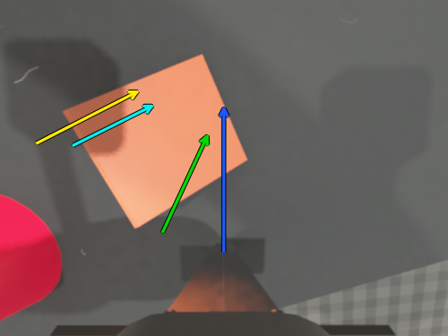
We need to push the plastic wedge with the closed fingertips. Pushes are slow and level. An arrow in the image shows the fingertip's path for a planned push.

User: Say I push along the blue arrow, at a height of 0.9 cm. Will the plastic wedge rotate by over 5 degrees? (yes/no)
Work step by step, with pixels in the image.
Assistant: The push goes from [223, 251] to [223, 108].
In the image, it goes mostly up.
The center of mass is at [156, 144].
The push's line passes right of the center of mass.
Pushing up, right of the center of mass, turns it counterclockwise.
Answer: yes
